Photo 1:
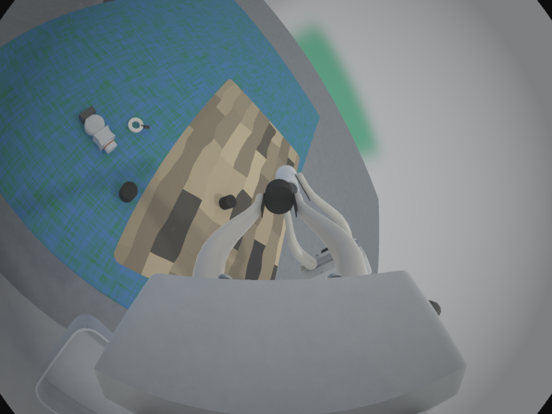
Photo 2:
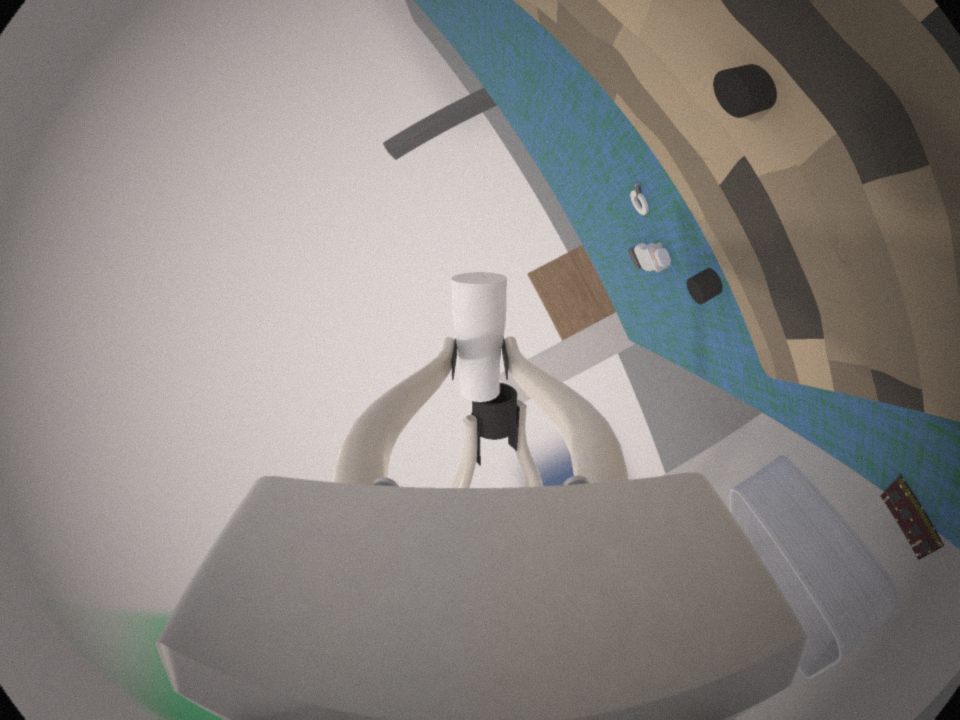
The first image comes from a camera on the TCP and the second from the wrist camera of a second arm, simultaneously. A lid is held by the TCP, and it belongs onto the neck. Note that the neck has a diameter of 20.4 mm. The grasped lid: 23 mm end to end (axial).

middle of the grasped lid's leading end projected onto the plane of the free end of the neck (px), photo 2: [494, 387]
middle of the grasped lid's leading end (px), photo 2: [494, 392]
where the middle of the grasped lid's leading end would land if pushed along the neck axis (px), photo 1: [278, 190]
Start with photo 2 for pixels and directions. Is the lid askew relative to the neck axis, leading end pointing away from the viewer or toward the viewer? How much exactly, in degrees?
0°
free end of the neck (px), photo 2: [480, 391]
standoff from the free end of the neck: 3.6 mm
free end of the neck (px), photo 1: [288, 190]
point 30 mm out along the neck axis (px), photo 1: [290, 202]
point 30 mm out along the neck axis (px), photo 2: [480, 436]
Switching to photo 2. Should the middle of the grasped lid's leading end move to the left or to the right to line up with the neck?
left
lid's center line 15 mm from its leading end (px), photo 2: [494, 415]
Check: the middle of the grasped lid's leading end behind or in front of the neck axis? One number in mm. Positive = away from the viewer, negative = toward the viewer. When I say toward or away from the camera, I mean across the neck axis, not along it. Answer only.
5.1
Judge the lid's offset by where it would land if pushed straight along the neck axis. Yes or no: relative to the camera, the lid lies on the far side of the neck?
Yes
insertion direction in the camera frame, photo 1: [0.01, -0.38, 0.92]
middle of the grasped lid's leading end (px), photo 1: [278, 191]
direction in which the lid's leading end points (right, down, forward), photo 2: [-0.01, -0.90, -0.43]
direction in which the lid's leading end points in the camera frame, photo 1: [0.01, -0.38, 0.92]
